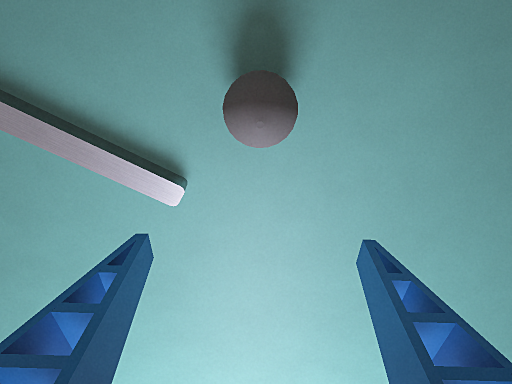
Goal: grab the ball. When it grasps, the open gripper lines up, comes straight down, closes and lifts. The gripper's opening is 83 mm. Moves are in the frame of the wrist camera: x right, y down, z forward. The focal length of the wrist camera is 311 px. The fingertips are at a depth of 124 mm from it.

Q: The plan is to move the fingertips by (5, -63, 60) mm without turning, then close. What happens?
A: It slips out of the fingers as they lift.
